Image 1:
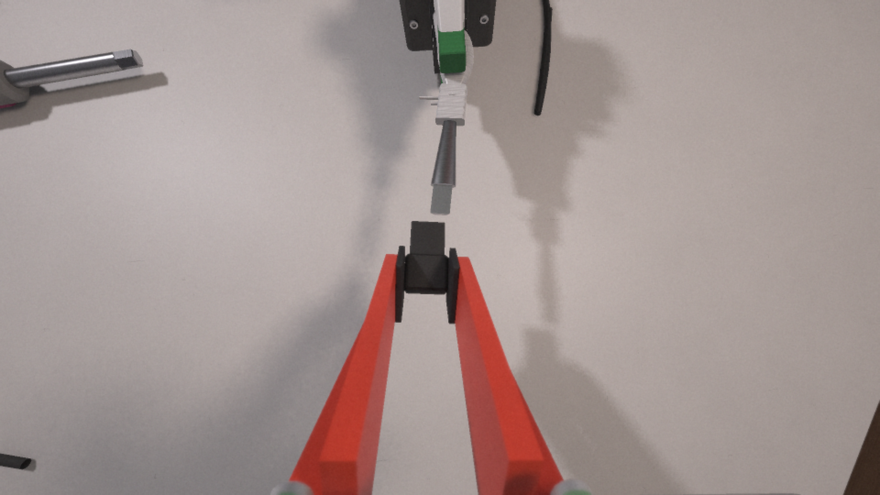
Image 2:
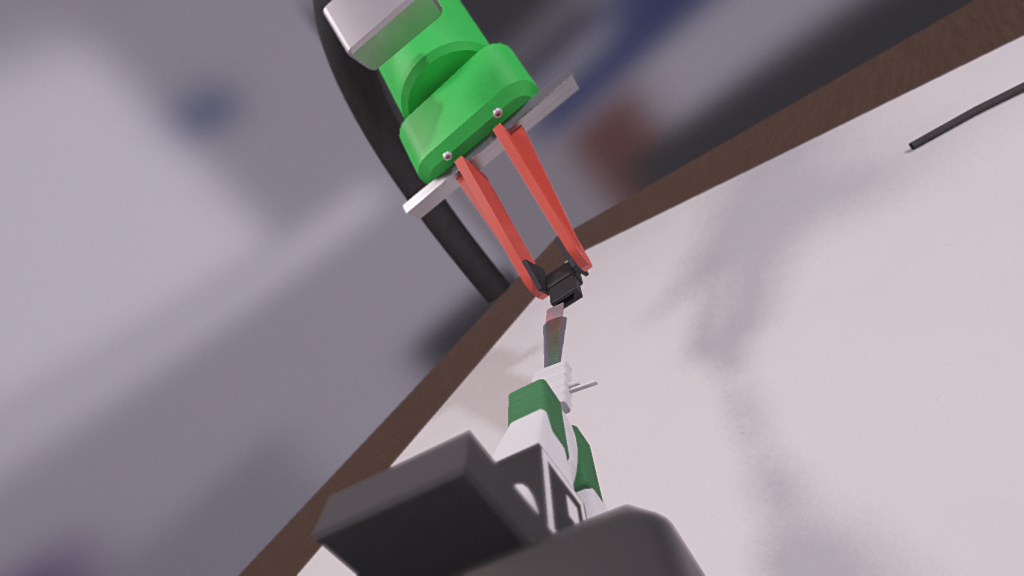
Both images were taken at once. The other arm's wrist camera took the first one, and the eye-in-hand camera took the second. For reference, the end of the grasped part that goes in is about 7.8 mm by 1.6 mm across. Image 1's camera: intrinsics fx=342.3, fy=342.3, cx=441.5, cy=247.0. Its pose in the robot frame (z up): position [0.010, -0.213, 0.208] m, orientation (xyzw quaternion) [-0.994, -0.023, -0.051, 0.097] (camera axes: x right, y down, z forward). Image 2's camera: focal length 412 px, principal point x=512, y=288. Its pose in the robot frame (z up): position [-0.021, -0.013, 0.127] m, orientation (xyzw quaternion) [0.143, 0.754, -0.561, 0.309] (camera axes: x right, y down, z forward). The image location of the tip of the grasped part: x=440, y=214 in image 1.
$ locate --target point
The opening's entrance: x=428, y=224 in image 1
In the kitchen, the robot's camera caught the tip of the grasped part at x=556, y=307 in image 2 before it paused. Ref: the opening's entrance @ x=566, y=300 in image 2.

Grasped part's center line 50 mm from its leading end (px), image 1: x=451, y=109
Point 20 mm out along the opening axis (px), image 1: x=429, y=179
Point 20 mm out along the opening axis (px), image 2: x=570, y=324
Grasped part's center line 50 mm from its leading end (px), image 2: x=551, y=385
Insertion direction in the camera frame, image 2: [0.04, -0.43, 0.90]
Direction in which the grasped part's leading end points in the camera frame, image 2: [0.12, -0.44, 0.89]
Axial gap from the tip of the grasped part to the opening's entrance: 3.7 mm
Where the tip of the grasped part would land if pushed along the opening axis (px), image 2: x=555, y=303
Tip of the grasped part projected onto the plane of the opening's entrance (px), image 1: x=439, y=223
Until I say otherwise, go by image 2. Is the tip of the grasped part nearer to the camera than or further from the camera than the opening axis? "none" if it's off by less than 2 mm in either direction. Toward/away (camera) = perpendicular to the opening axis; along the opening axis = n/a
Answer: none
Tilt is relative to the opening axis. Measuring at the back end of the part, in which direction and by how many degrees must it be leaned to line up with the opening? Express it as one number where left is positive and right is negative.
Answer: -5°
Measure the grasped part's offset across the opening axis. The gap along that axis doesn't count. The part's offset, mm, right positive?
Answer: -4.8 mm
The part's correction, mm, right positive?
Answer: 4.8 mm
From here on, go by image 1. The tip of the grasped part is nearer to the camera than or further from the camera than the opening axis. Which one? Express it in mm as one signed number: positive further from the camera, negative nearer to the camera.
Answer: -1.6
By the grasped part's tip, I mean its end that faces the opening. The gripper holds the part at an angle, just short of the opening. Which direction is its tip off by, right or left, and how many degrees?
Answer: Left, 4 degrees
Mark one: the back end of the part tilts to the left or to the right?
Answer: right
